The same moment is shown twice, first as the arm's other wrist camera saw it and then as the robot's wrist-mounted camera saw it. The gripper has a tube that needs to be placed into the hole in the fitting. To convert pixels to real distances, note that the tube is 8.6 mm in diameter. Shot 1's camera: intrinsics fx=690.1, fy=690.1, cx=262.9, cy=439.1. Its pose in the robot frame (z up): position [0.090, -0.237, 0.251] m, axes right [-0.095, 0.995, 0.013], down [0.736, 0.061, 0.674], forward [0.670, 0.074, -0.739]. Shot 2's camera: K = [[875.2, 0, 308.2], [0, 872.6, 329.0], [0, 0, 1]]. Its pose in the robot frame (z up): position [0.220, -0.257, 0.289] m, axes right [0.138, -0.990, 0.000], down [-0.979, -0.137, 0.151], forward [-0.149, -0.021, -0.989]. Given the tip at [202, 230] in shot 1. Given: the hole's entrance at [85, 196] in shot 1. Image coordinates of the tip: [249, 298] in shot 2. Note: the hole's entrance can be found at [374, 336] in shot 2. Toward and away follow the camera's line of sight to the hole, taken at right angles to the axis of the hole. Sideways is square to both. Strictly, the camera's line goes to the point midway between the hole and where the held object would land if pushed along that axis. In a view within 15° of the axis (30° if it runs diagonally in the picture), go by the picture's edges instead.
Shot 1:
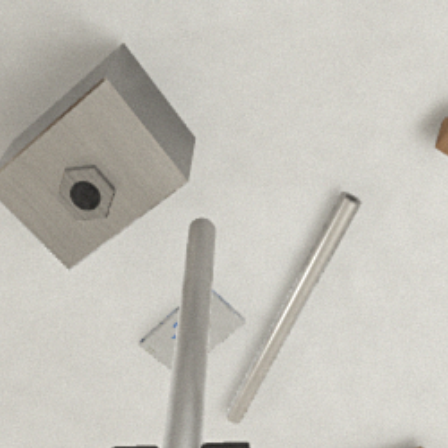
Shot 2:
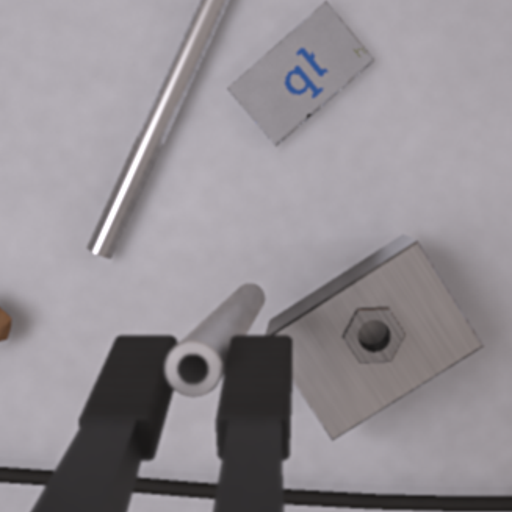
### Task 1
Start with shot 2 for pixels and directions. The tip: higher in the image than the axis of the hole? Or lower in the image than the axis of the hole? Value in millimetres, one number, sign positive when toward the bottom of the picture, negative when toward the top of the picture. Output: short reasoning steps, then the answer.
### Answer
Tip at [249, 298], hole at [374, 336]
Gap along the axis ≈ 3.7 mm
Pushed straight in, it lands at [250, 296]
Its miss has a component of 39.4 px toward the top of the picture
Scale that way ≈ 3.47 px/mm
Offset = 39.4 / 3.47 = 11.4 mm
Final answer: -11.4
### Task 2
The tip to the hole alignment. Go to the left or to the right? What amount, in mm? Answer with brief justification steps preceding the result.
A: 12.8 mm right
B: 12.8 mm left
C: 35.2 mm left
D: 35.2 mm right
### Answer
Tip at [249, 298], hole at [374, 336]
Gap along the axis ≈ 3.7 mm
Pushed straight in, it lands at [250, 296]
Its miss has a component of 123.7 px to the left
Scale that way ≈ 3.51 px/mm
Offset = 123.7 / 3.51 = 35.2 mm
Final answer: D
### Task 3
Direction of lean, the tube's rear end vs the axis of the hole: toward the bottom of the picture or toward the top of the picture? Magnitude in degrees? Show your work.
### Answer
Tip at [249, 298]
50 mm back along its center line: [233, 318]
If it were straight, that would be at [235, 324]
The difference has a component of 5.4 px toward the top of the picture
At about 4.43 px/mm, that's 5.4 / 4.43 = 1.2 mm
Its rear end leans asin(1.2 / 50) = 1° that way, so its tip points toward the bottom of the picture
Final answer: 1° up
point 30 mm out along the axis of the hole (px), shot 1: [66, 240]
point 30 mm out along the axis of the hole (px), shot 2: [383, 355]
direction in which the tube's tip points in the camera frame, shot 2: [0.01, -0.13, 0.99]
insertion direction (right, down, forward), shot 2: [0.00, -0.15, 0.99]
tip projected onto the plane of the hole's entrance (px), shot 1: [202, 225]
